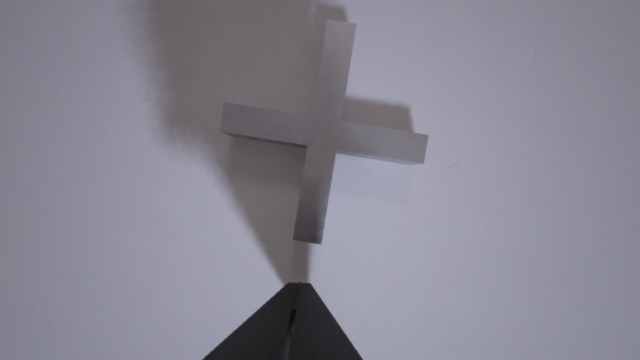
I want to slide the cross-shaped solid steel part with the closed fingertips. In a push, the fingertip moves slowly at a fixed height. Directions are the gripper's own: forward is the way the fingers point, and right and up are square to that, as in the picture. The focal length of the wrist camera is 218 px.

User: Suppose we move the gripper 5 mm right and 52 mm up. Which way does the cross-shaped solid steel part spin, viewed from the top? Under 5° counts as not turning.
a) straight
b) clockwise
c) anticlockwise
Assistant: a
